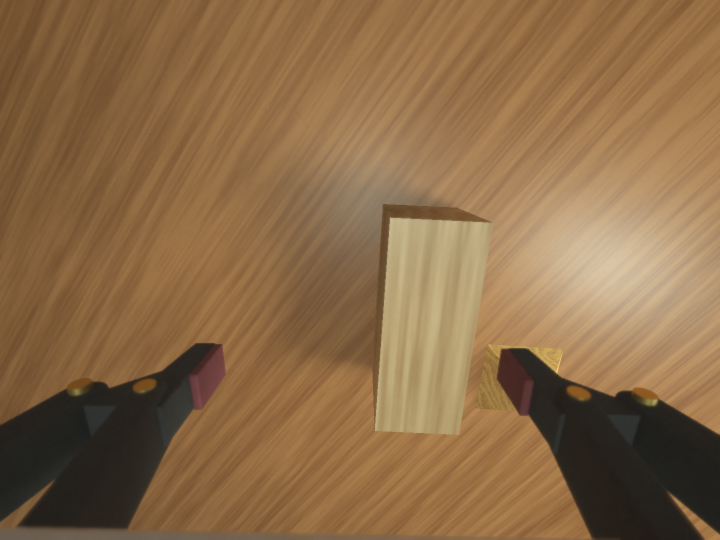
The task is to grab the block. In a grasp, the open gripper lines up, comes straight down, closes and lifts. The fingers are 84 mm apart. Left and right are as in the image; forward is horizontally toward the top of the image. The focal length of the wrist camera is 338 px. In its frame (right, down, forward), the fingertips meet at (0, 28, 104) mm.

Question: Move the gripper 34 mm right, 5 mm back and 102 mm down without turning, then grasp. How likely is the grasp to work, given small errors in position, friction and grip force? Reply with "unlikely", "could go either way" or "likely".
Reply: likely
